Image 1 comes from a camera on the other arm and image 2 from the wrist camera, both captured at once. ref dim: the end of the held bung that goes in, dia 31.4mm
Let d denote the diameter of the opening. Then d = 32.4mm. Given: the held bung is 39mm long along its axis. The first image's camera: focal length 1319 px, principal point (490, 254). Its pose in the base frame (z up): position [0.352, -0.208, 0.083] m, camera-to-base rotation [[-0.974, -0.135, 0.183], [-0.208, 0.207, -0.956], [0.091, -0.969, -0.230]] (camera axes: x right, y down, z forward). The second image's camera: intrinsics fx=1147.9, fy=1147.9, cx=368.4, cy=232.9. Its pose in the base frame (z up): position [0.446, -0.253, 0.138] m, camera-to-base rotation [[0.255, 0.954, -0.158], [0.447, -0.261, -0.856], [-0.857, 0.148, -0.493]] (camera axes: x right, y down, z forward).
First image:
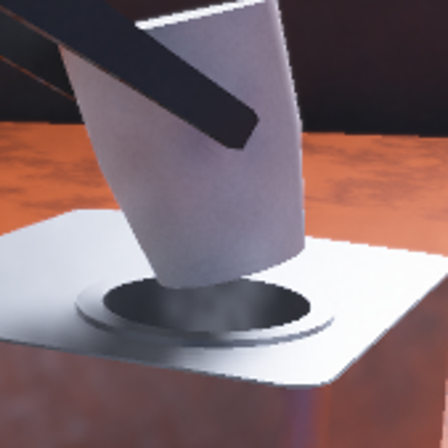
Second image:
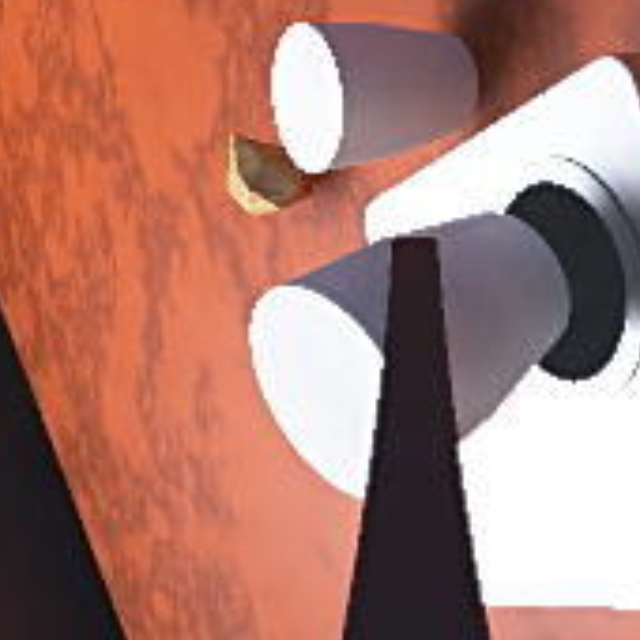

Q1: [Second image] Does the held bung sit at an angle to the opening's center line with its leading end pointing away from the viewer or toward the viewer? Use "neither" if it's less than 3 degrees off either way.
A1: away
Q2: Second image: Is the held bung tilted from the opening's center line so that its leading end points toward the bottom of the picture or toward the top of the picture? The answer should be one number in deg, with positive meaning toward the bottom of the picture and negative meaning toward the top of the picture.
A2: -15
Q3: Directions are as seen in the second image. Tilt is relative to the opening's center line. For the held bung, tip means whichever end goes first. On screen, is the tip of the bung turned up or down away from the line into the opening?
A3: up
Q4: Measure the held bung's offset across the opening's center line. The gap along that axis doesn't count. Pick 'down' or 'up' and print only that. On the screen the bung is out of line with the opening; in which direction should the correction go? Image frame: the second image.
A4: down
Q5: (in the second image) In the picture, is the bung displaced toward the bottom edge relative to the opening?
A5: No
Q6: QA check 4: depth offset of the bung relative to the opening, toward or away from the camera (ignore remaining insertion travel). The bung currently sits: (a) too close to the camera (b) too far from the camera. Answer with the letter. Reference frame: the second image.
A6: b
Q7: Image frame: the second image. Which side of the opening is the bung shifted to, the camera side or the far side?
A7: The far side, 3.9 mm.
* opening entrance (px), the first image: (208, 301)
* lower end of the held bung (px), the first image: (232, 262)
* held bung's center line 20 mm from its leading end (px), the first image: (200, 141)
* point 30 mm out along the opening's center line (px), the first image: (217, 113)
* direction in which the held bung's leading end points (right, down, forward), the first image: [0.20, 0.95, 0.25]
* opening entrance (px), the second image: (555, 282)
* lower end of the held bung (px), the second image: (509, 280)
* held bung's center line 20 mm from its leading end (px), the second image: (422, 335)
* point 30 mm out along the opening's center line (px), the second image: (394, 317)
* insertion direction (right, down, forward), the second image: [0.86, -0.15, 0.49]
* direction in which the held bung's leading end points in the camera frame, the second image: [0.71, -0.38, 0.59]
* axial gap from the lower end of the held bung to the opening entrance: 5.8 mm
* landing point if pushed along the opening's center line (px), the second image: (537, 274)
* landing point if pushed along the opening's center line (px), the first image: (231, 297)
